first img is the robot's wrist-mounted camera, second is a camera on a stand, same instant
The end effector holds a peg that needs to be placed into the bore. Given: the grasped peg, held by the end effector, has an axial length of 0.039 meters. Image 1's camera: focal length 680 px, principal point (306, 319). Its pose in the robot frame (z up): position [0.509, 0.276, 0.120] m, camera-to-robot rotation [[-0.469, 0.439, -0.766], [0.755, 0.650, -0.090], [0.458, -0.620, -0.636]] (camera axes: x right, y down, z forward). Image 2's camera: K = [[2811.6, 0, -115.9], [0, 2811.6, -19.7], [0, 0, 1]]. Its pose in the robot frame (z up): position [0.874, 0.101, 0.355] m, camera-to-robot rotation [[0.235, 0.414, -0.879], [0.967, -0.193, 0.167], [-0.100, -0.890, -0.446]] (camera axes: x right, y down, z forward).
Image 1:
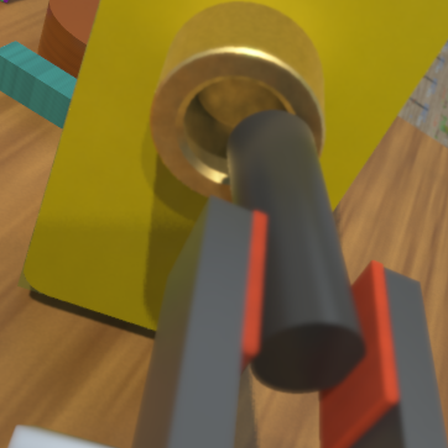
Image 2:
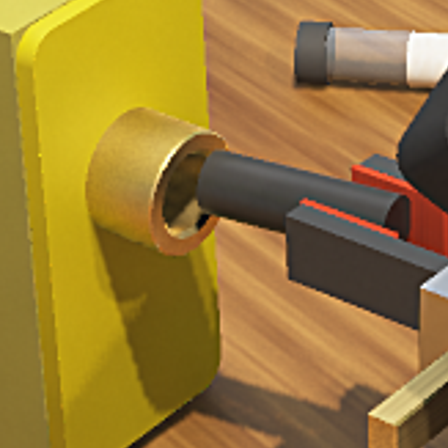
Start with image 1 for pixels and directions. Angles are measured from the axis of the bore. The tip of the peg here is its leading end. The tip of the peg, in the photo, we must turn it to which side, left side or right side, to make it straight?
right

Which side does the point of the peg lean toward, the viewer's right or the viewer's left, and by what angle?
The viewer's left, 9°

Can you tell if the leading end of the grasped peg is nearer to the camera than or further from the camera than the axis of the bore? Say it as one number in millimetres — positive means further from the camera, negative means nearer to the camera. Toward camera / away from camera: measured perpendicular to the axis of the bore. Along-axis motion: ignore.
+1

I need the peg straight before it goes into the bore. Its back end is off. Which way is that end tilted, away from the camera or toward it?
Away from the camera.

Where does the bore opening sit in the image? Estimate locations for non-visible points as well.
(237, 134)

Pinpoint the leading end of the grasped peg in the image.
(270, 148)

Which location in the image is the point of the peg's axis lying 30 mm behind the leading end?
(298, 298)

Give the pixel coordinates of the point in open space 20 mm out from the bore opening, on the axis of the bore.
(226, 217)

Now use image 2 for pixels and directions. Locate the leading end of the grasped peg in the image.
(213, 181)

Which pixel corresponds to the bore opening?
(192, 194)

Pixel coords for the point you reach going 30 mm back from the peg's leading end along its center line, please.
(352, 217)

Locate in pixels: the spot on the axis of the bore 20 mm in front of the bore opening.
(274, 225)

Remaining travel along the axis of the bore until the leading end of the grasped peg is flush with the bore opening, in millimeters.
1 mm

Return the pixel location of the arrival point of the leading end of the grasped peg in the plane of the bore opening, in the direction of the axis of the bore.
(208, 179)

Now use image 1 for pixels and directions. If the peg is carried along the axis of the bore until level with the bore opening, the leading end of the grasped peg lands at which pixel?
(271, 144)

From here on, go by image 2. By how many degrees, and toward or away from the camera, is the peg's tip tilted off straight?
7 degrees, toward the camera.
